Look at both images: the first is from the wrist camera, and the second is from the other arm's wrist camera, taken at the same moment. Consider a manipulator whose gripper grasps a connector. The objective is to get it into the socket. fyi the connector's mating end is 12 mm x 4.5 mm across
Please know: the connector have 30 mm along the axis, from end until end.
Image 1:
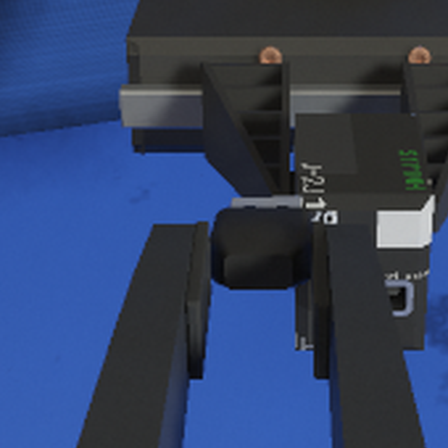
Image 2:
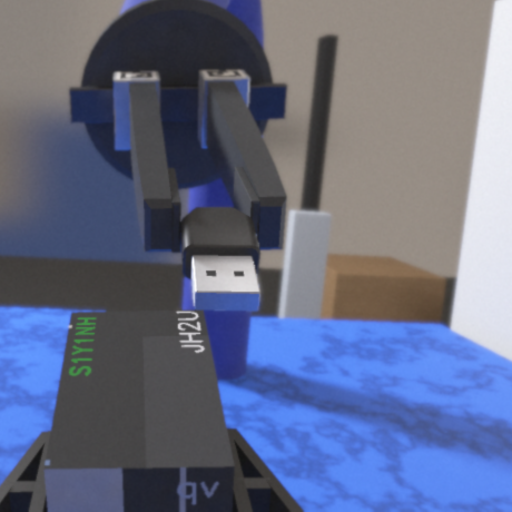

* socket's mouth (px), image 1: [371, 298]
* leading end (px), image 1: [267, 209]
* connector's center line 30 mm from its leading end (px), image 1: [258, 271]
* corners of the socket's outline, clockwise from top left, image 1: [336, 285], [407, 285], [406, 310], [336, 310]
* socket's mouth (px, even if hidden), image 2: [130, 391]
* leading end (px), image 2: [227, 301]
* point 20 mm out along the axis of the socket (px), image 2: [130, 334]
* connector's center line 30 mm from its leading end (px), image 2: [214, 218]
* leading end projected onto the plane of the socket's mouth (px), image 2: [228, 307]
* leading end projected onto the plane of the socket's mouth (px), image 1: [267, 204]
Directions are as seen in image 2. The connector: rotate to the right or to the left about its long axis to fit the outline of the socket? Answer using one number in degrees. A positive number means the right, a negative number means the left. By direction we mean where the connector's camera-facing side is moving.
-1.1
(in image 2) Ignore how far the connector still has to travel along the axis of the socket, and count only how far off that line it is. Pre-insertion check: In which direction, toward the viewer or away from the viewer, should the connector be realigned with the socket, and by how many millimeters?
Away from the viewer, 16 mm
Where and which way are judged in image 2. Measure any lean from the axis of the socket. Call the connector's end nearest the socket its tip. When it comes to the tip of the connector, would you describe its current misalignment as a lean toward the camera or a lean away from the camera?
Away
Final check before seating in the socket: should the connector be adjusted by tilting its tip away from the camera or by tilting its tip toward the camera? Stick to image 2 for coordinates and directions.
It should be adjusted by tilting its tip 7.9° toward the camera.
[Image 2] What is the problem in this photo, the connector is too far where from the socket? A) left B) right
B
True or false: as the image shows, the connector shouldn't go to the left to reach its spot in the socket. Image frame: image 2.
False
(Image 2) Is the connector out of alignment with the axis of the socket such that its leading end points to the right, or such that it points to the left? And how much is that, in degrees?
left, 2.8 deg
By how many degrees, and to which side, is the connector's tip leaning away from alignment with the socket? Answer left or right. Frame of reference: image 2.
2.8 degrees, left
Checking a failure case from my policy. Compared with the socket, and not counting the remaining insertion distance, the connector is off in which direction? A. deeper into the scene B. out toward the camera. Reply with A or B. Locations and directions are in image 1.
B
